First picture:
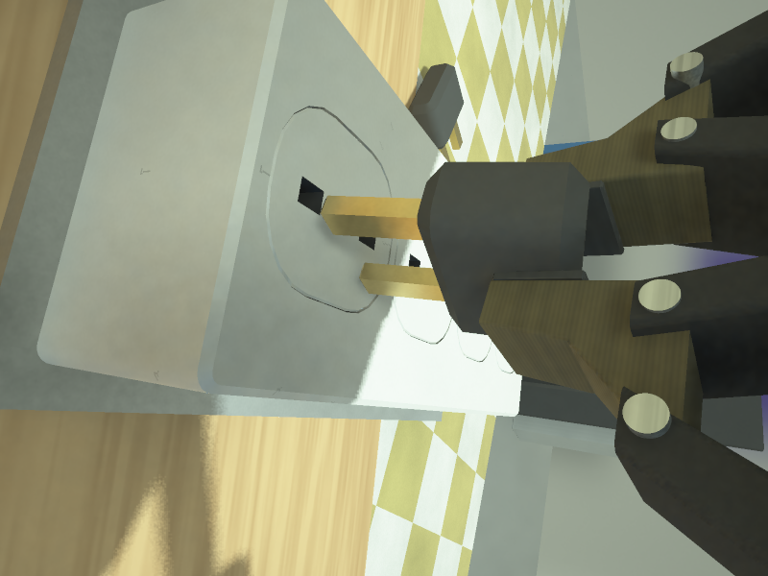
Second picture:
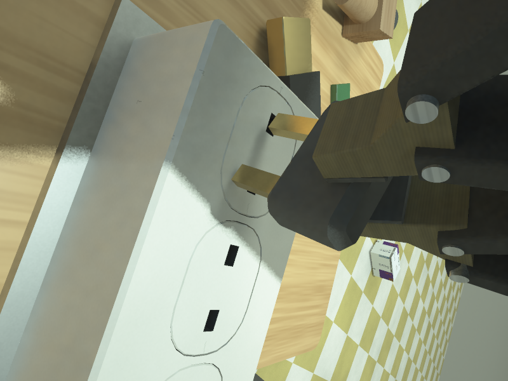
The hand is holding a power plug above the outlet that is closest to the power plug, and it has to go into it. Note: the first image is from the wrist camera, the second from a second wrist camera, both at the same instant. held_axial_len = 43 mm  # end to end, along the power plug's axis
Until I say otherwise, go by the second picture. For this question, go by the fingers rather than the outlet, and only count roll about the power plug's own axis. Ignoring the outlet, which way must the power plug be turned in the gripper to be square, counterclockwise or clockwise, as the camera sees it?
It must be turned clockwise in the gripper.

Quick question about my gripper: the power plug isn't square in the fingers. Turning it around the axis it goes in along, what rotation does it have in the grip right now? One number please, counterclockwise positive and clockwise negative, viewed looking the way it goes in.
3°

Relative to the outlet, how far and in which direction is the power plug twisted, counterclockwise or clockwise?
It's twisted 17° clockwise.

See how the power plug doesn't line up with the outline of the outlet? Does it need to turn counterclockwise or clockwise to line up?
counterclockwise

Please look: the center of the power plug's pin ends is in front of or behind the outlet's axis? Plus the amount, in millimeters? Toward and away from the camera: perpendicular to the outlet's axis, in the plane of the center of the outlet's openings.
6 mm in front

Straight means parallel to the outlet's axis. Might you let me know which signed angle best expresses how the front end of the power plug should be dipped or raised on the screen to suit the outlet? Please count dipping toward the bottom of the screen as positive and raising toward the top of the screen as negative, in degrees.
+6°

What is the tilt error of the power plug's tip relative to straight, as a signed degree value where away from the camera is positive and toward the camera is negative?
+4°

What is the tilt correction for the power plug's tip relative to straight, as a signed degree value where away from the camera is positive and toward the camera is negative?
-4°

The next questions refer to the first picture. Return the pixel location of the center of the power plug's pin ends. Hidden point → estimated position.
[348, 249]

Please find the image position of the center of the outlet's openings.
[342, 217]

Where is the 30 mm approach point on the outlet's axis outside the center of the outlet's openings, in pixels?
[488, 212]

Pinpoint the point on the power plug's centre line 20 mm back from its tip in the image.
[446, 256]

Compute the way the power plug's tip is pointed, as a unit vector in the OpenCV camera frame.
[-0.93, -0.09, 0.36]

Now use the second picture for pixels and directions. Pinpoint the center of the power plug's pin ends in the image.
[257, 148]

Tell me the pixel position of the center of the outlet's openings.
[263, 153]

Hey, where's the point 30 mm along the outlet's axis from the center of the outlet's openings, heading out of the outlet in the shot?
[342, 162]

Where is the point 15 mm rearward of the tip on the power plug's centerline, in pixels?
[292, 157]

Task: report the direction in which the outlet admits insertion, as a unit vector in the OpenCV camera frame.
[-0.76, -0.16, 0.63]

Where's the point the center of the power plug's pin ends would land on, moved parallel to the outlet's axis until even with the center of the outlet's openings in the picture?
[251, 148]

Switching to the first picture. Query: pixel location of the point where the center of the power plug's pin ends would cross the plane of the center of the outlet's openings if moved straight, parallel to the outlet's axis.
[338, 249]

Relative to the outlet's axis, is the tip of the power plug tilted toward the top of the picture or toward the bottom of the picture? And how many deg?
4° up

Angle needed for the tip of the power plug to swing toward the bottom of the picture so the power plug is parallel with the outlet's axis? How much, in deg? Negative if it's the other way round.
4
